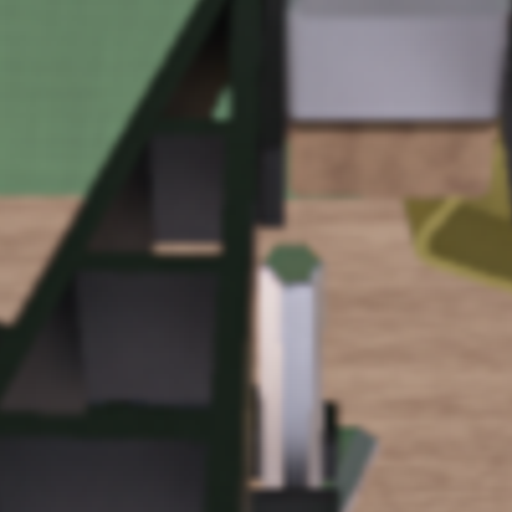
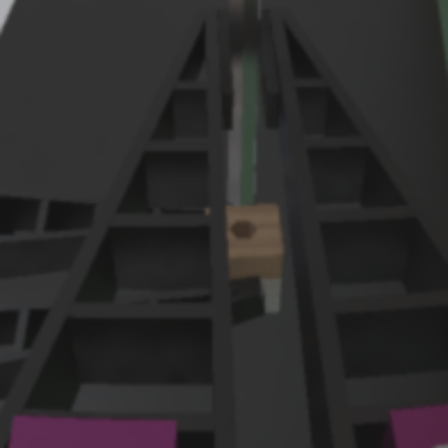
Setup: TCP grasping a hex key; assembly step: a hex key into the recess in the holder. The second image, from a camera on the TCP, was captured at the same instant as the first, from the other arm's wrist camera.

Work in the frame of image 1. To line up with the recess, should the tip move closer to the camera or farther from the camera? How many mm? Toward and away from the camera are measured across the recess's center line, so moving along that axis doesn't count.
farther, 2 mm
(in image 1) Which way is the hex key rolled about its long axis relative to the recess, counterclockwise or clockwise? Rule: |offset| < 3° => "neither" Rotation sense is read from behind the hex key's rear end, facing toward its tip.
counterclockwise
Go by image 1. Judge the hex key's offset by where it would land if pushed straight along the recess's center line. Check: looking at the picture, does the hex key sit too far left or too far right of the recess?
Too far left
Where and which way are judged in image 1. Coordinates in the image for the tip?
(292, 262)
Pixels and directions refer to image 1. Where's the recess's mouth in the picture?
(386, 121)
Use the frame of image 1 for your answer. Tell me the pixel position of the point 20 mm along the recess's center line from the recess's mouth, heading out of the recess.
(378, 259)
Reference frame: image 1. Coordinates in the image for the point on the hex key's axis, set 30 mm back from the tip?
(292, 430)
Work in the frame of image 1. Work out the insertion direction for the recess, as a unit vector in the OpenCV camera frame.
[-0.01, -0.75, -0.66]
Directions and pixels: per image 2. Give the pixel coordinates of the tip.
(241, 198)
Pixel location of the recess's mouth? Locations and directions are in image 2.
(243, 229)
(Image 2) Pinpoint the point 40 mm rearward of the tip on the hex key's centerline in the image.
(244, 48)
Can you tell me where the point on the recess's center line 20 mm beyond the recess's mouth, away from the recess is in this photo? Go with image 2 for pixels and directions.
(245, 169)
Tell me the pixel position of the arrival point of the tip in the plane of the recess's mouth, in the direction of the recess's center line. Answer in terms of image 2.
(239, 255)
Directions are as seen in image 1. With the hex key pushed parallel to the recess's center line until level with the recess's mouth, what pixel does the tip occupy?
(292, 132)
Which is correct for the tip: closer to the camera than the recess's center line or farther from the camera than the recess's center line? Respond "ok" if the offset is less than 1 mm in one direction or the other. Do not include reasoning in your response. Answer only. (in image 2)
closer
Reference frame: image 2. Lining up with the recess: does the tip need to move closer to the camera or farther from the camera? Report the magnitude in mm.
farther, 8 mm
